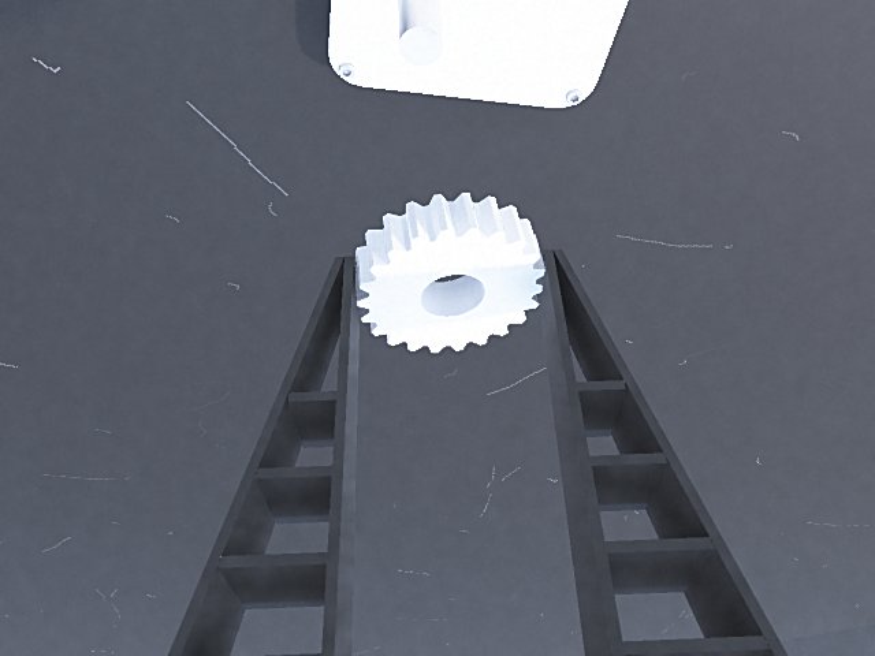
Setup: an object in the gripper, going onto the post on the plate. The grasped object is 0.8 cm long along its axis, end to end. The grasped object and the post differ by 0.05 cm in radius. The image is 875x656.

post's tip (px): [420, 46]
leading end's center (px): [445, 261]
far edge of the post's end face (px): [422, 66]
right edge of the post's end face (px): [443, 45]
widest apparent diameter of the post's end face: 45 px
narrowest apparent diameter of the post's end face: 39 px
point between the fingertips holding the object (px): [448, 275]
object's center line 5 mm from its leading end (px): [450, 282]
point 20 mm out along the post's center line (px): [423, 102]
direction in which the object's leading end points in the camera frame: [-0.14, -0.79, 0.59]
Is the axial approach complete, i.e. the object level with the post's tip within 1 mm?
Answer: no
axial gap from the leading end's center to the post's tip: 66.2 mm
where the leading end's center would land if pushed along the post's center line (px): [433, 41]
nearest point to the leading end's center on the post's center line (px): [429, 267]
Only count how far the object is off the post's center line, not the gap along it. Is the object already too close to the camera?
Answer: Yes
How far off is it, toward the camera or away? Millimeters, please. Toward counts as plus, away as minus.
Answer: +1.4 mm
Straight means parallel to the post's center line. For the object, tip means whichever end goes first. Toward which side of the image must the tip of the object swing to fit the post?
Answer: Right
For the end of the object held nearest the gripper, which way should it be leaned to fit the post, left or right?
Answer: left
